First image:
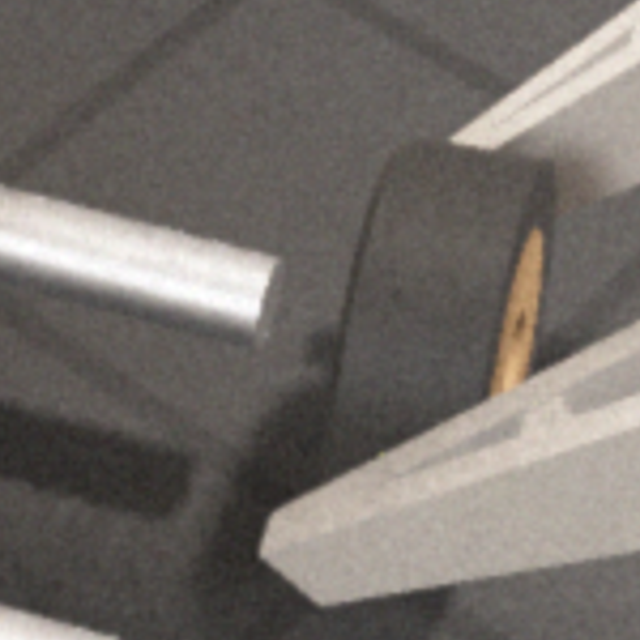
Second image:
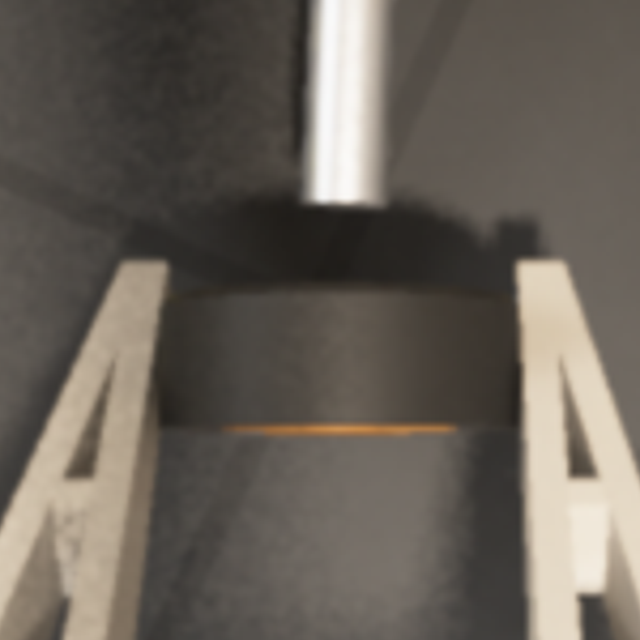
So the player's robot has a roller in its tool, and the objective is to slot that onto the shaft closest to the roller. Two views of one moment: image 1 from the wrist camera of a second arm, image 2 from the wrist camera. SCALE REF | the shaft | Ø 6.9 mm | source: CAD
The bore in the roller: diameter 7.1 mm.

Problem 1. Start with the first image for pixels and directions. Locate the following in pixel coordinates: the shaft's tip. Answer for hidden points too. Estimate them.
(268, 305)
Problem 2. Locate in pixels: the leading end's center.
(370, 331)
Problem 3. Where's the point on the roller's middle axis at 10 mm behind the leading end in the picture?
(508, 358)
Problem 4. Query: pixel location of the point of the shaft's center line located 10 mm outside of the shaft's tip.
(403, 340)
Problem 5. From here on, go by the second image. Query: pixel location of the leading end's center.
(340, 298)
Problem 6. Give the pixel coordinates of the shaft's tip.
(344, 203)
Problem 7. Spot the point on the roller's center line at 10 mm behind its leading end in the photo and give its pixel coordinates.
(340, 424)
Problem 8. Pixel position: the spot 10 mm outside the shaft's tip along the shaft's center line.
(339, 329)
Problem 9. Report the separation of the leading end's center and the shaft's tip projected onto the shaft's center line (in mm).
8 mm
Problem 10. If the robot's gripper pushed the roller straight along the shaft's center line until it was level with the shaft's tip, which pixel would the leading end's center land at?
(344, 203)
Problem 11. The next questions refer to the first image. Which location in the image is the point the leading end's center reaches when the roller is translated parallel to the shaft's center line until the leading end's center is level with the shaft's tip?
(268, 304)
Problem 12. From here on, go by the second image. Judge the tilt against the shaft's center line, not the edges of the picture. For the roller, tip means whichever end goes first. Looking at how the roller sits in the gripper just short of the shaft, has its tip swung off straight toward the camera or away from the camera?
Its tip has swung 3° away from the camera.
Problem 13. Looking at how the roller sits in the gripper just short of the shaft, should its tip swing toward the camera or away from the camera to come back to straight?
Its tip should swing 3° toward the camera.
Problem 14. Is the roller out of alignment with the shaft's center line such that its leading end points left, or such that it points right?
left
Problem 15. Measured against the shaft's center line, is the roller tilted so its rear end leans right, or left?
right
